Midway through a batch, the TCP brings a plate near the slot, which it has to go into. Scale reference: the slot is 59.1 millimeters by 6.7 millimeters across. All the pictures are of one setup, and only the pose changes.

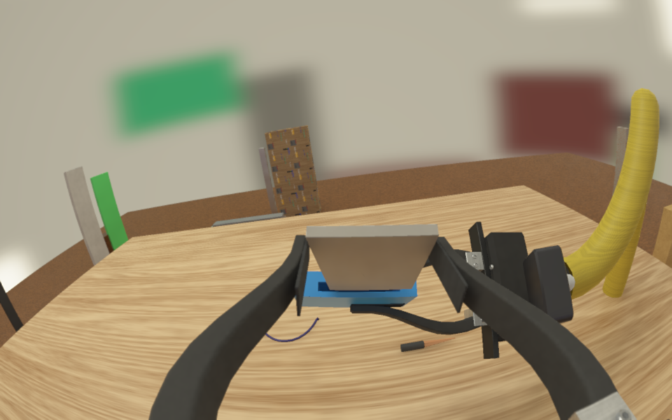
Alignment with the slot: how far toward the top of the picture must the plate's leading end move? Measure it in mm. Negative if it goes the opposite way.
0.1
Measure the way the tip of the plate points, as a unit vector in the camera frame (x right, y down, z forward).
[0.09, 0.51, 0.85]
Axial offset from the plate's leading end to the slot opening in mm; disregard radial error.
Unclear when looking along the axis: roughly 0 to 11 mm. A look from the side would help.

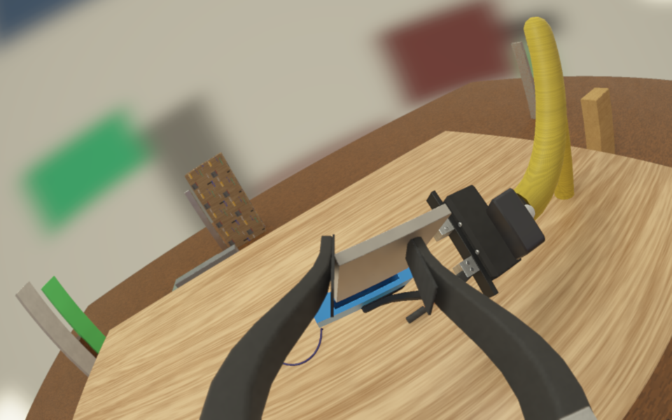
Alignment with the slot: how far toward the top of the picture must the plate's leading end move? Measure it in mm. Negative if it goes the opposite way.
0.0
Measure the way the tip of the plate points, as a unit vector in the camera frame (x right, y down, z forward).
[-0.02, 0.47, 0.88]
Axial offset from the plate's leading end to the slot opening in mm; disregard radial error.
Unclear when looking along the axis: roughly 12 to 38 mm. A look from the side would help.

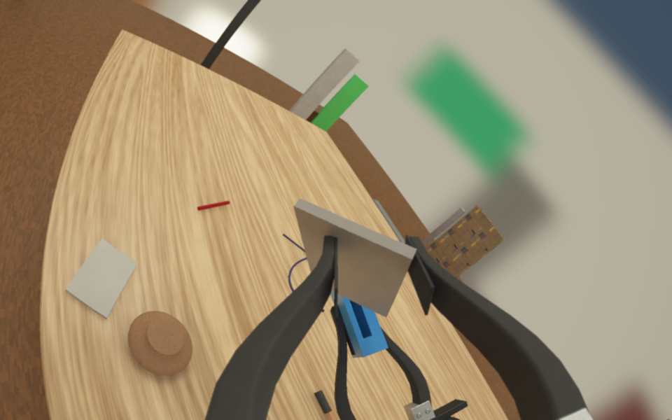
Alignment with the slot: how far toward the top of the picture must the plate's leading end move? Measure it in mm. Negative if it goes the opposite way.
-0.2
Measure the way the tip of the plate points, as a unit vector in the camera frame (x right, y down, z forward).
[0.03, 0.60, 0.80]
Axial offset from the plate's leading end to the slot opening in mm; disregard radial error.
Unclear from this far: roughly 0 to 17 mm. A closer look would settle it.
